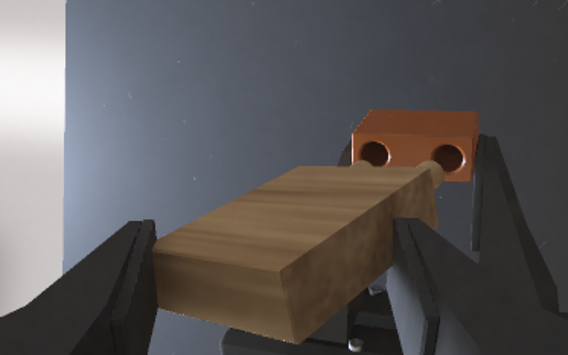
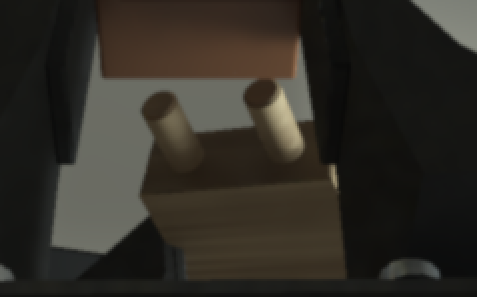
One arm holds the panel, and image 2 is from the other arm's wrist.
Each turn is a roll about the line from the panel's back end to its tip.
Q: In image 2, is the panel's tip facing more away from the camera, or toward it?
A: toward
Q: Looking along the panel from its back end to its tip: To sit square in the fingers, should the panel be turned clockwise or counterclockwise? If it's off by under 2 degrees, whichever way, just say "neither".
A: clockwise
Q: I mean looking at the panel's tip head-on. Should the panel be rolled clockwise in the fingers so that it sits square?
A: no
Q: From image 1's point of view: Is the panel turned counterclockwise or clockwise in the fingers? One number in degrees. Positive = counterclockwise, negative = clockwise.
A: +14
